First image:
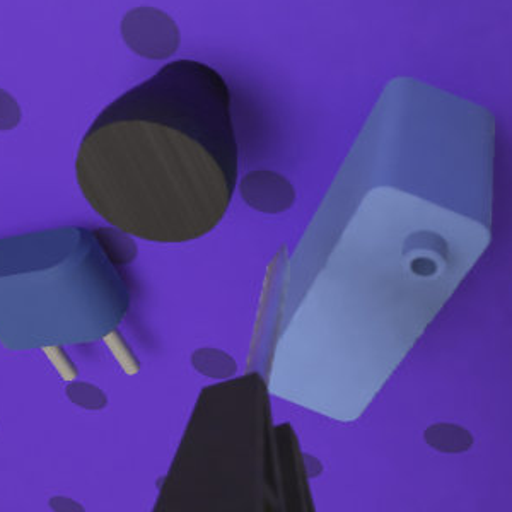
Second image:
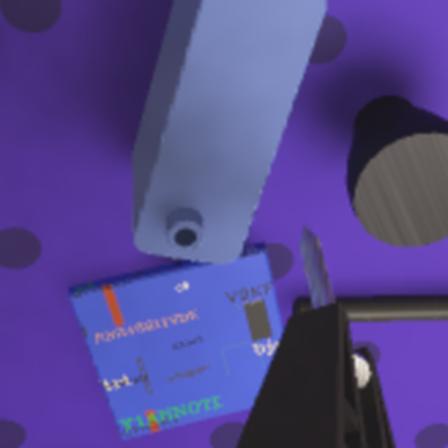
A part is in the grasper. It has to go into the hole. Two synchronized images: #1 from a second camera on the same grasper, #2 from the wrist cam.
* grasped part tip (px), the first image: [284, 244]
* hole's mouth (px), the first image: [423, 266]
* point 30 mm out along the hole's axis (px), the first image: [407, 410]
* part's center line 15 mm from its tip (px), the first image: [270, 310]
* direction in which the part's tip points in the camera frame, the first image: [0.19, -0.65, 0.74]
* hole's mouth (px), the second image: [185, 237]
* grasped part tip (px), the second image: [305, 226]
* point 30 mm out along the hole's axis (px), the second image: [195, 344]
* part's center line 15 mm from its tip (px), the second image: [316, 271]
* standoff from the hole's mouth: 0.2 mm
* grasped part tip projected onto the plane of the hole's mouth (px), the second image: [305, 225]
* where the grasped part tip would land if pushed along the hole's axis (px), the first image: [284, 243]
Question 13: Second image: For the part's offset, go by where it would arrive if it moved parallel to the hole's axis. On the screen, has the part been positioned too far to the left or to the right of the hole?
It has been positioned too far to the right.
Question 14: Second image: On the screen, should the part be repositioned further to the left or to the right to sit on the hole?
It should be repositioned further to the left.
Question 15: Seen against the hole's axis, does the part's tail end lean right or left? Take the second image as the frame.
left
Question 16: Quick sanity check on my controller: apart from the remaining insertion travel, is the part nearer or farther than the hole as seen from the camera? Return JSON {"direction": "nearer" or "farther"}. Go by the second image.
{"direction": "farther"}
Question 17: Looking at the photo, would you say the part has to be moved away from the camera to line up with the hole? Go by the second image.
No
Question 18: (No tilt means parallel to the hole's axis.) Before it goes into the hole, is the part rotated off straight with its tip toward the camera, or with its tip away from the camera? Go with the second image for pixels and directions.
It's rotated with its tip away from the camera.
